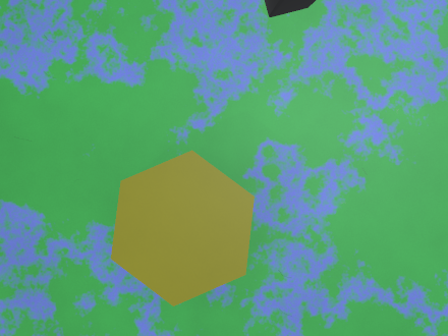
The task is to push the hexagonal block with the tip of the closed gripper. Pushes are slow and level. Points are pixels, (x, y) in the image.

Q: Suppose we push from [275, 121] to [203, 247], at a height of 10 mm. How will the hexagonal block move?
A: It slides, and turns clockwise by about 35° (seen from above).

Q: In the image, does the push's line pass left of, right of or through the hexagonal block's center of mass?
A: Right of it

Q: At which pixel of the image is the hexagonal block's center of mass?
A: [184, 225]

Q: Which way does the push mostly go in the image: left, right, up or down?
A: down
